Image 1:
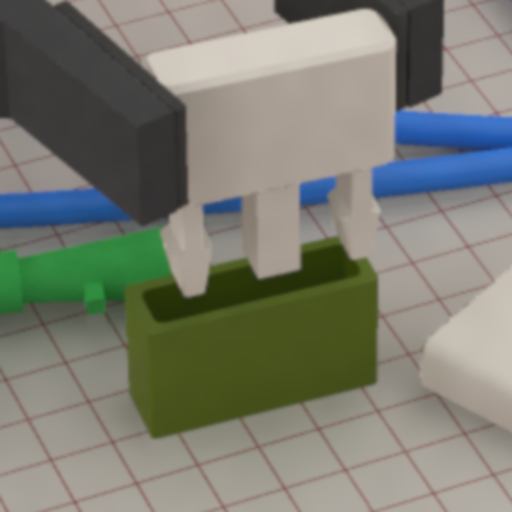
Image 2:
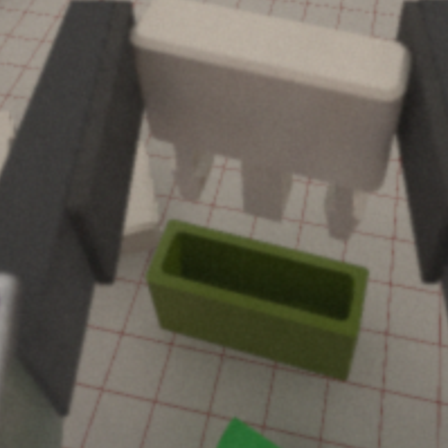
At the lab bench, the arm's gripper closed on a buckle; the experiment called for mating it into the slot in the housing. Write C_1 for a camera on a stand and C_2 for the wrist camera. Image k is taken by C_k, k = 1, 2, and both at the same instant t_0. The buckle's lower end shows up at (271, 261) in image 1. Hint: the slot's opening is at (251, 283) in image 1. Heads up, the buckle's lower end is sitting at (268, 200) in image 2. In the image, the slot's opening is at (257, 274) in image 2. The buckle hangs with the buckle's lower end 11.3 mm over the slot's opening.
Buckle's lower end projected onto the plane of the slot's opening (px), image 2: (268, 231)
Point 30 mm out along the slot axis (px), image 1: (249, 135)
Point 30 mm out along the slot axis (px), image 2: (255, 185)
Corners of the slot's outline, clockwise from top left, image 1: (139, 291), (344, 242), (363, 274), (156, 324)
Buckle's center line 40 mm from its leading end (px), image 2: (267, 48)

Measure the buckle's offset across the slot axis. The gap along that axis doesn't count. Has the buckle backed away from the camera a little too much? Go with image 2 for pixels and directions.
Yes

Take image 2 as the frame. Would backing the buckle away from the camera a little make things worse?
Yes

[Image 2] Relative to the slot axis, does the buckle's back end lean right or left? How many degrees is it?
0°
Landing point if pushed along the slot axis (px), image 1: (271, 315)

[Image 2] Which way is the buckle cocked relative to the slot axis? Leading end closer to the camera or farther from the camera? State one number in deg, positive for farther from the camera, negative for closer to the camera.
0
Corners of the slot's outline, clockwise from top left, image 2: (175, 229), (357, 275), (348, 323), (158, 272)

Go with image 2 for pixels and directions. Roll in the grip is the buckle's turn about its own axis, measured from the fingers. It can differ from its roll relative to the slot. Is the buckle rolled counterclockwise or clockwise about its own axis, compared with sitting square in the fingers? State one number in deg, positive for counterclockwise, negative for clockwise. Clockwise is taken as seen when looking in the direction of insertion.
-17

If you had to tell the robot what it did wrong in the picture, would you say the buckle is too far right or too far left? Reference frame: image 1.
I'd say it's too far right.

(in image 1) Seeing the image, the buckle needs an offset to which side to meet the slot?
The left
